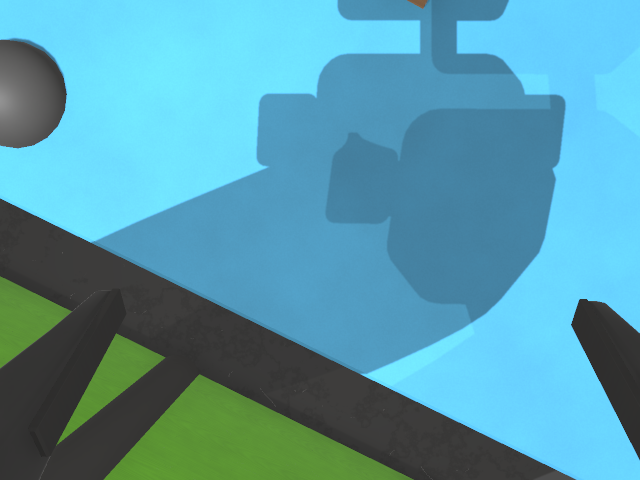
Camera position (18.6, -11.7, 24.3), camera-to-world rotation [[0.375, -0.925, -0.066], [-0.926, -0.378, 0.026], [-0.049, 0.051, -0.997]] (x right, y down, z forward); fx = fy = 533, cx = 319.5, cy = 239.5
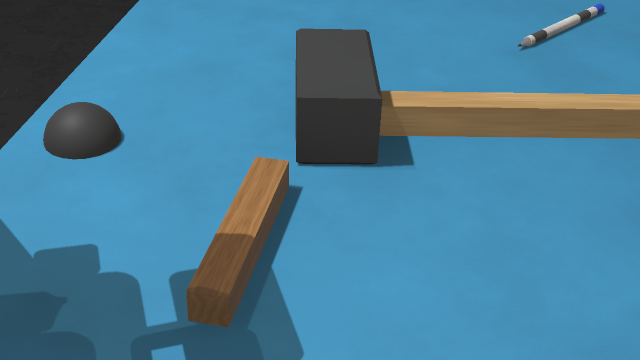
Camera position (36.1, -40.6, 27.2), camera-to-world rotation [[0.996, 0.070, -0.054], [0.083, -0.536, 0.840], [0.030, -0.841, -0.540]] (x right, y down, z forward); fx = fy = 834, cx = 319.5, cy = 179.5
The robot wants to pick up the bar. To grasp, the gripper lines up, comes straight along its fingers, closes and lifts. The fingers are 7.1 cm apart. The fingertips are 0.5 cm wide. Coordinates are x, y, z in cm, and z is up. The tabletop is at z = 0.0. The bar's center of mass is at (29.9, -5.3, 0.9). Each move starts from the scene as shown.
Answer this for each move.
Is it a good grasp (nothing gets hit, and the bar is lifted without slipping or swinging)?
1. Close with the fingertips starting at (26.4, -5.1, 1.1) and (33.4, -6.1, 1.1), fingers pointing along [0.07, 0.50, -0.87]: Yes.
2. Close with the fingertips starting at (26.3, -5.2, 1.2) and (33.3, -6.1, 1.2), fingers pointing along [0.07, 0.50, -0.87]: Yes.
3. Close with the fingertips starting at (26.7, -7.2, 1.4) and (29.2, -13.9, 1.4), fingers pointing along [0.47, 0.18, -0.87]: No.
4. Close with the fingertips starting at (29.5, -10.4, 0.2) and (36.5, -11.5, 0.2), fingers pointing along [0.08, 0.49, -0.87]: No.
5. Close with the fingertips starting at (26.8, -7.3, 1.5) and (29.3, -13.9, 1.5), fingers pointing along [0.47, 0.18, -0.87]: No.
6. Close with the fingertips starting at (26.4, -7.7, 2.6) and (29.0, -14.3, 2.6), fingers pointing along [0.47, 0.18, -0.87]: No.
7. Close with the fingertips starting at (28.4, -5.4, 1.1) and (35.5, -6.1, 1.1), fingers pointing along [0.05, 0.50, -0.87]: Yes.
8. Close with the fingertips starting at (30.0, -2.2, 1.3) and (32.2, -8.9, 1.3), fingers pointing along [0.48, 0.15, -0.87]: No.
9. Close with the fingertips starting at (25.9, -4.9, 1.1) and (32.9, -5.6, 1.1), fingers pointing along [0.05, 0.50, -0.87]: Yes.
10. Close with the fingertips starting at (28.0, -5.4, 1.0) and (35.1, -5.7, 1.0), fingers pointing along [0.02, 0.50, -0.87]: Yes.
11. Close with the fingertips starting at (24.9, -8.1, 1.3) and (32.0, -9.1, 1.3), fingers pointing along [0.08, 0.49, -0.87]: Yes.
